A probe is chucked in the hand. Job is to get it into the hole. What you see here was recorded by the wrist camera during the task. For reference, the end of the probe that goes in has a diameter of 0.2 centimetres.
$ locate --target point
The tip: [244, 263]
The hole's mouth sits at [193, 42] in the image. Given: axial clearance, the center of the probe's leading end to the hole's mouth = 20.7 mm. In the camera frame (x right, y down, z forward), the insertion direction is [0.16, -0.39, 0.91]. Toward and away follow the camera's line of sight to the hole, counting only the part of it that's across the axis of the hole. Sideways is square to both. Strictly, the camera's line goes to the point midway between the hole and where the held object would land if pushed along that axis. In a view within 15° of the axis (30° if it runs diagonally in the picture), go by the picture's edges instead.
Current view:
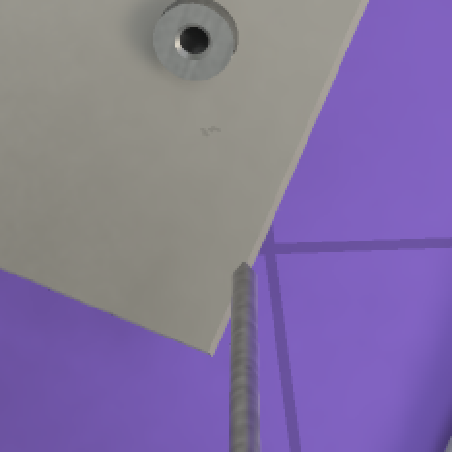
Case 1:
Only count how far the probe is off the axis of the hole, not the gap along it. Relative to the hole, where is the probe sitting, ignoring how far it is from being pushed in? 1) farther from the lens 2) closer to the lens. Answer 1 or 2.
1
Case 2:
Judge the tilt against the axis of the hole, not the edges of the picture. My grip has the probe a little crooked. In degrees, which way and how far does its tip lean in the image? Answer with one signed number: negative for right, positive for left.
6°
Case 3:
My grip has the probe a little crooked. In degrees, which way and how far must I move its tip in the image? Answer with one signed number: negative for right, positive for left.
-6°
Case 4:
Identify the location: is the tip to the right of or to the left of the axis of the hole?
right
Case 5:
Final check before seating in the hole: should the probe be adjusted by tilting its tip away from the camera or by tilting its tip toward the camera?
It should be adjusted by tilting its tip 9° toward the camera.
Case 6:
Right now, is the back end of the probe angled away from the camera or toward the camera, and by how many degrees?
Toward the camera, 9 degrees
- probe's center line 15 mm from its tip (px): [244, 343]
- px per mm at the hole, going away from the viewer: 10.2
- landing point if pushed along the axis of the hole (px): [279, 158]
